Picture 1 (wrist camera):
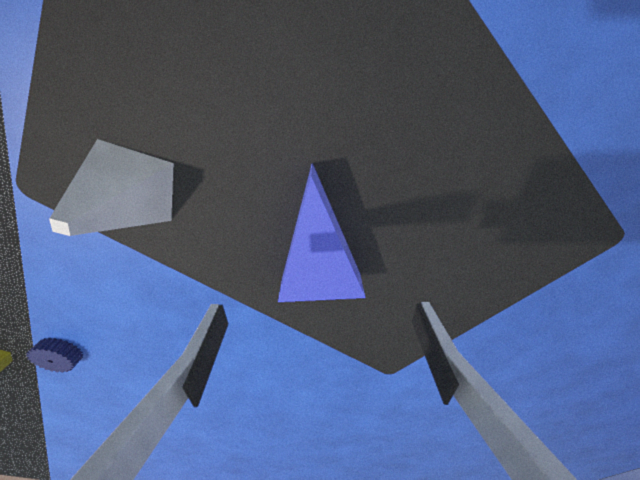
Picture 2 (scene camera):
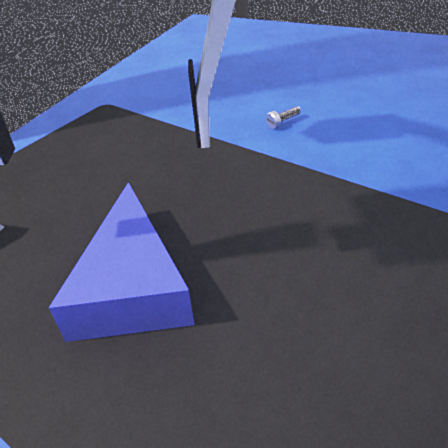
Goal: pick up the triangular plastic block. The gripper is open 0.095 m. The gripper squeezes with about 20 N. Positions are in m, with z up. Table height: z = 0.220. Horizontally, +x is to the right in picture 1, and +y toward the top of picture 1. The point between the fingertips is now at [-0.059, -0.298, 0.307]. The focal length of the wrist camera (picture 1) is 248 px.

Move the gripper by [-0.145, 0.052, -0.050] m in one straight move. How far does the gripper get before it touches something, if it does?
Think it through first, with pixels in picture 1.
Path of the gripper's tip: [320, 313] to [61, 181]
Height above the table: 0.087 m to 0.037 m
After 0.083 m, a finger hits the pyramid at [73, 232].
Answer: About 0.083 m

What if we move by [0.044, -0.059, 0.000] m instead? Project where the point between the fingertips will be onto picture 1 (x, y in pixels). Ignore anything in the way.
[389, 376]

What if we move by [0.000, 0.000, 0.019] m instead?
[320, 346]

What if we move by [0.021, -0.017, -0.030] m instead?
[352, 294]

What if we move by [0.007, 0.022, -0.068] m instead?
[330, 214]

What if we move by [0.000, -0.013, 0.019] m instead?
[320, 363]

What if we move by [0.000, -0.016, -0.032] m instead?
[320, 291]

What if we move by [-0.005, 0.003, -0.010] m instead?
[311, 295]
